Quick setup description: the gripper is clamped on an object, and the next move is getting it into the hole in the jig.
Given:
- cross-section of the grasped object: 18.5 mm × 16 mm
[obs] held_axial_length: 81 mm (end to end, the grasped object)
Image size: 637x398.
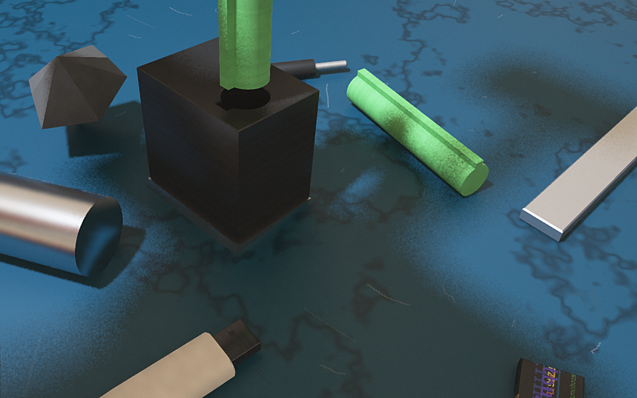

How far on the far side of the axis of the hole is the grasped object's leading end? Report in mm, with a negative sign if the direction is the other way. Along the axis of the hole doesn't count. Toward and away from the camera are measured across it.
0.4
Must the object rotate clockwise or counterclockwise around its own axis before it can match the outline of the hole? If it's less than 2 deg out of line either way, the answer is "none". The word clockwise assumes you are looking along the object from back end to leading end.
none
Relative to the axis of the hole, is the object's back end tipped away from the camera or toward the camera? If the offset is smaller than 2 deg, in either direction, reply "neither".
neither
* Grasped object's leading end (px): (246, 77)
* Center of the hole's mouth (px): (245, 95)
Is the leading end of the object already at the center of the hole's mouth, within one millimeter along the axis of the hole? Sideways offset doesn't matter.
No
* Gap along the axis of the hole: 7.1 mm
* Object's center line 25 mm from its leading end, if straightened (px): (247, 8)
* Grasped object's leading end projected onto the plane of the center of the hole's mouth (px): (246, 95)
